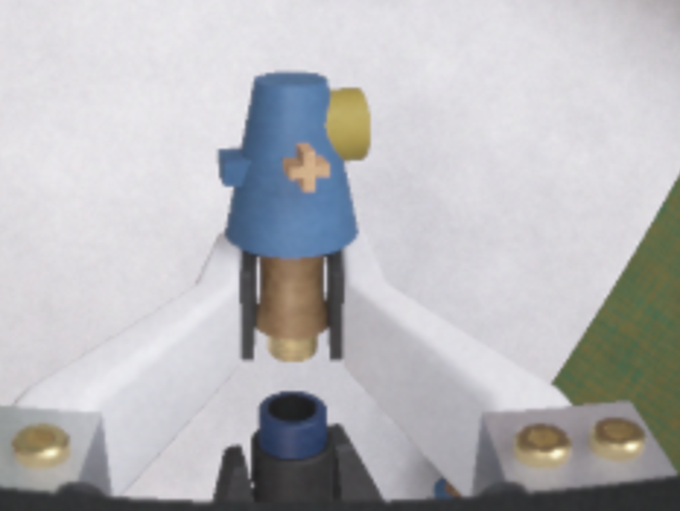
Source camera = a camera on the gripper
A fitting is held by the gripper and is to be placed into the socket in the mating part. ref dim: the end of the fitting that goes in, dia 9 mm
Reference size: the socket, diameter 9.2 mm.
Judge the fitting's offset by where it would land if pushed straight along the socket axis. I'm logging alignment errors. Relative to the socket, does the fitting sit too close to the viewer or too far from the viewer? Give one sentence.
It sits too far from the viewer.
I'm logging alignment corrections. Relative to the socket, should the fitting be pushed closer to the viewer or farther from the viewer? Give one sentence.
It should be pushed closer to the viewer.
